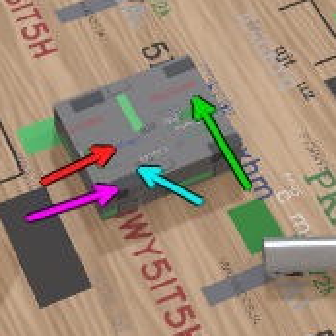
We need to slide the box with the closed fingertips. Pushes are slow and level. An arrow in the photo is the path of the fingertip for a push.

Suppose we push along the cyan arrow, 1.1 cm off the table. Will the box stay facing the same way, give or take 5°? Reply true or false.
false
